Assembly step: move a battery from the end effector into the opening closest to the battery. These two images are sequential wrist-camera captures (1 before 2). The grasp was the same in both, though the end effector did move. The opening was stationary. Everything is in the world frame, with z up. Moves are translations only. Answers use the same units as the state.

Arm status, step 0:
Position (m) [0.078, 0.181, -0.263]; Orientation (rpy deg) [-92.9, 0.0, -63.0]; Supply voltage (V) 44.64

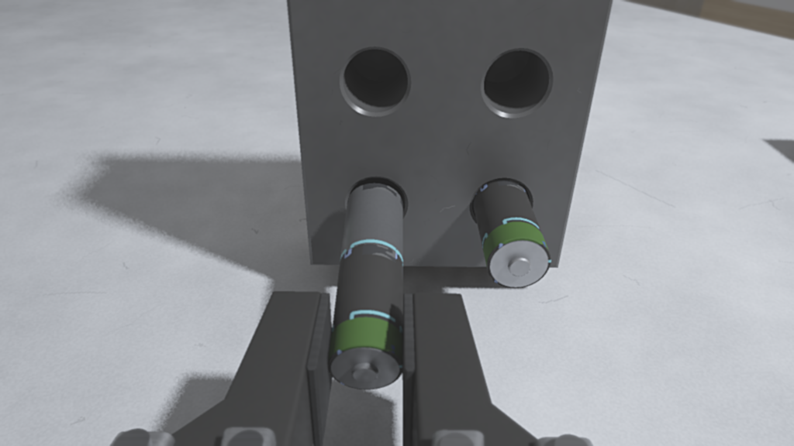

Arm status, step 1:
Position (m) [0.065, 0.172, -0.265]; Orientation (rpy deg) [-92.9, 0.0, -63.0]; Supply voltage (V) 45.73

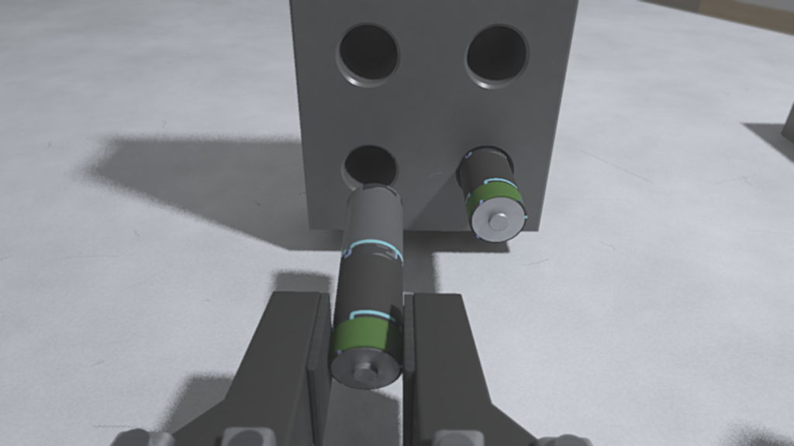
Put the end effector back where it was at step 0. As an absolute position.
[0.078, 0.181, -0.263]
